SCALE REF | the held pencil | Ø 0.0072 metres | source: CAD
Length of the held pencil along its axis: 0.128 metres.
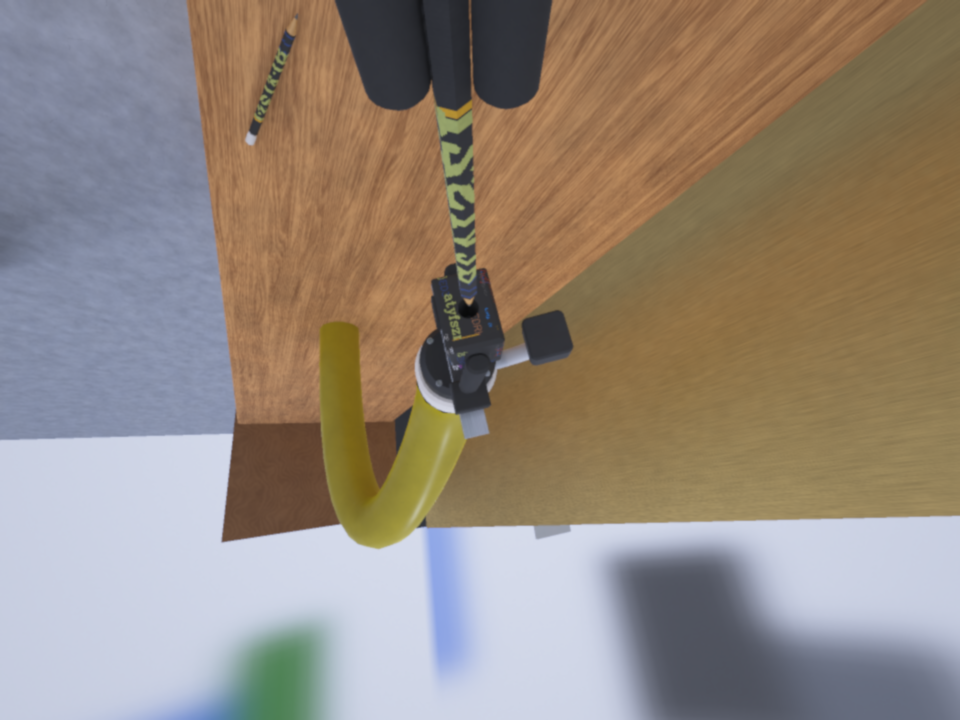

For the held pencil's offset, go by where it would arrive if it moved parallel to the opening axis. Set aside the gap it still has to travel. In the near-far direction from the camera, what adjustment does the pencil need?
Move it farther from the camera.
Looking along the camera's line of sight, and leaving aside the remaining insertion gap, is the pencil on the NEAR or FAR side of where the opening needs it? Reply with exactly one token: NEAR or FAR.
NEAR
